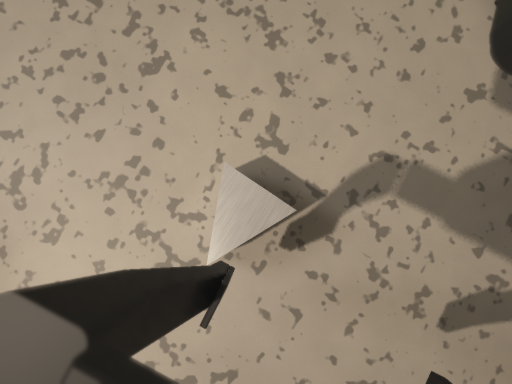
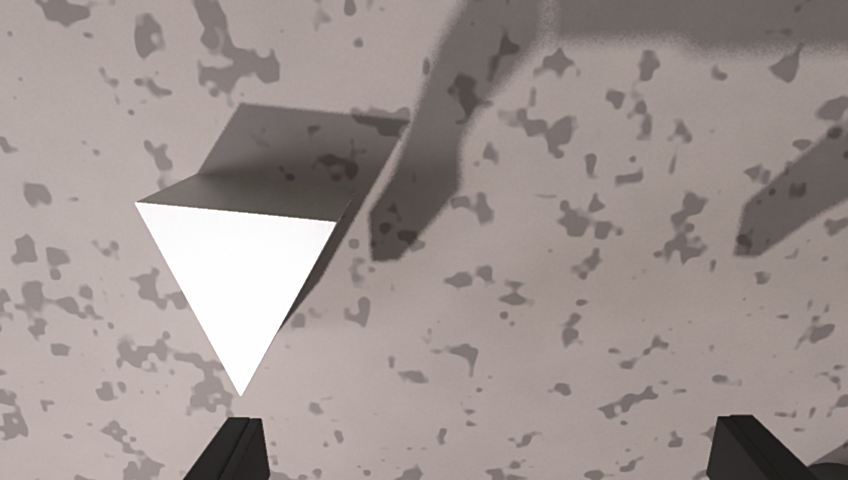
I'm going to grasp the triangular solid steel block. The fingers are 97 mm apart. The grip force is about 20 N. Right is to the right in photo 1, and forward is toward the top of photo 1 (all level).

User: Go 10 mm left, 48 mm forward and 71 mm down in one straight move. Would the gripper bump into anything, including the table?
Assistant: Yes
